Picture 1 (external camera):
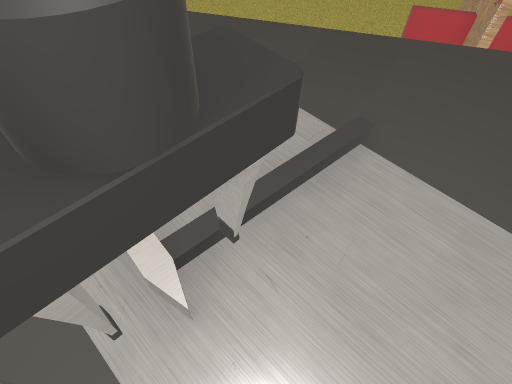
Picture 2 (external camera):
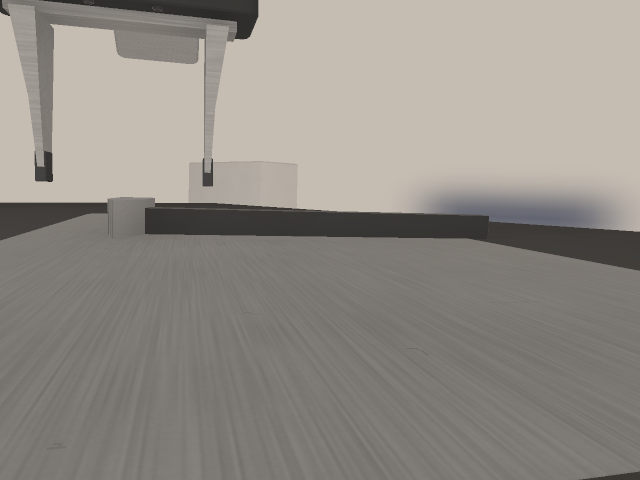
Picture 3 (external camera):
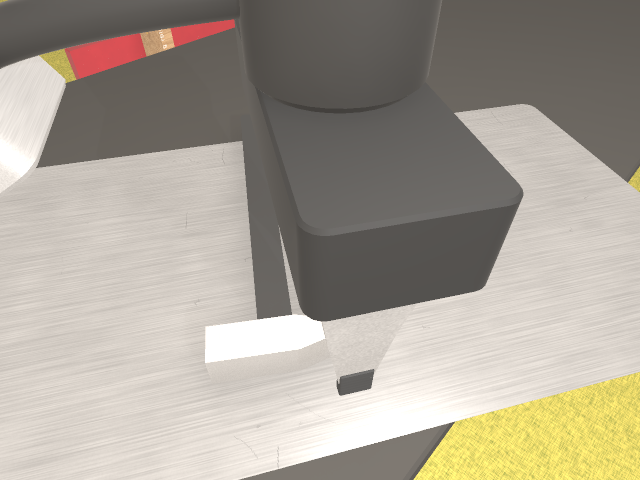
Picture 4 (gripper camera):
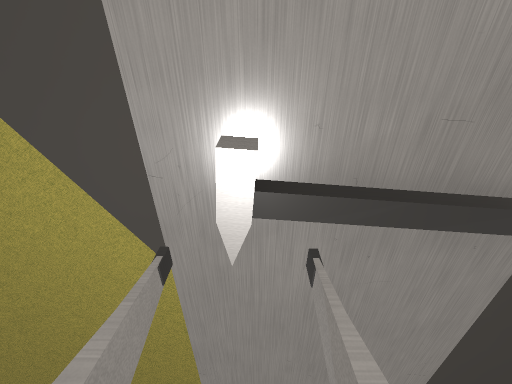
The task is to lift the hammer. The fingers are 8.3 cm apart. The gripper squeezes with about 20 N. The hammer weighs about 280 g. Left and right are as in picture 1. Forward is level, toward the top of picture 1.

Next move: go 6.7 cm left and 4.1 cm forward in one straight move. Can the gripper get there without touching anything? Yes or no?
Yes
